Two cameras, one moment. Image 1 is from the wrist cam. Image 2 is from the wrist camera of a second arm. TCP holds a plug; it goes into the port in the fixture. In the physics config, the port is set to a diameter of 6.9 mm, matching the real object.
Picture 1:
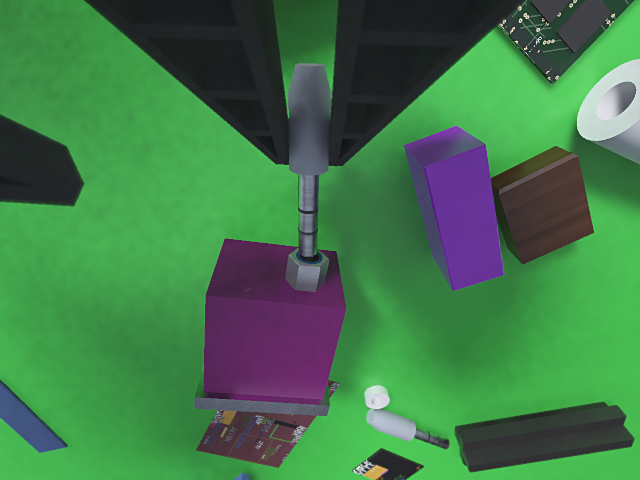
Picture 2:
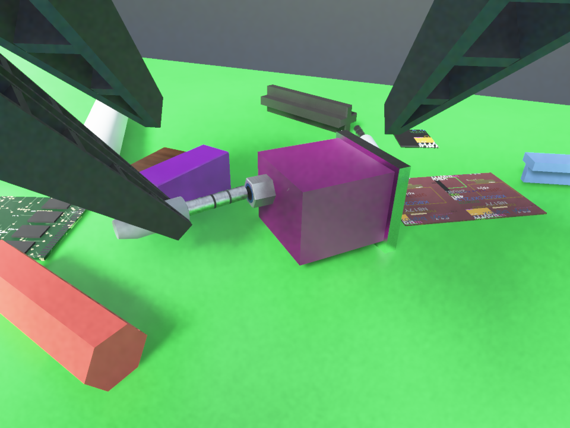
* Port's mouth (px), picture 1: (309, 256)
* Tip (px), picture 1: (307, 254)
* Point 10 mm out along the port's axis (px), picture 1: (313, 231)
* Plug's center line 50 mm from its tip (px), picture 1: (309, 97)
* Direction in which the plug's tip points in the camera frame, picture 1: [-0.03, 0.87, 0.49]
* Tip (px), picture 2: (246, 191)
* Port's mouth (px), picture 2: (249, 193)
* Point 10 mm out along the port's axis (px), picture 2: (228, 197)
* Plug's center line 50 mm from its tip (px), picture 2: (136, 223)
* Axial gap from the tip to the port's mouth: 1.9 mm
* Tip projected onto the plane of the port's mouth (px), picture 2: (249, 190)
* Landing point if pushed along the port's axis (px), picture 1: (306, 258)

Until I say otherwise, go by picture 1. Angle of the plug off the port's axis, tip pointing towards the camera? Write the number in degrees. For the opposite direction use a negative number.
-1

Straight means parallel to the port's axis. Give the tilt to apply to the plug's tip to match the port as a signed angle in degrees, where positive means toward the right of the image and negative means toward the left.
-8°

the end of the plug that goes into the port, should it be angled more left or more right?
left

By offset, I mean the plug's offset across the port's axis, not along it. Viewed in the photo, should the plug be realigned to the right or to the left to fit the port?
Right

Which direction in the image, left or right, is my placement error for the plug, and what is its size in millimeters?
Left, 0.7 mm

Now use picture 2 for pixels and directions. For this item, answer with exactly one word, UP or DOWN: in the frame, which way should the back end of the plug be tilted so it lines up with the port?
UP
